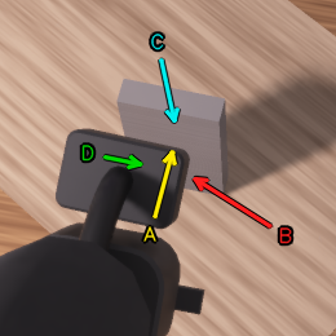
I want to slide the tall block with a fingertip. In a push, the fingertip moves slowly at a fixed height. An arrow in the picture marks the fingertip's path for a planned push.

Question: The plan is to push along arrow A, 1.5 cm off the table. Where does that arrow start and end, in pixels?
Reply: From [155, 216] to [172, 152]

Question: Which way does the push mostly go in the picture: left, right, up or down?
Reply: up

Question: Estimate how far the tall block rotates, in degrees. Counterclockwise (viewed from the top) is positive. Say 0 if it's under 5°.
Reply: -38
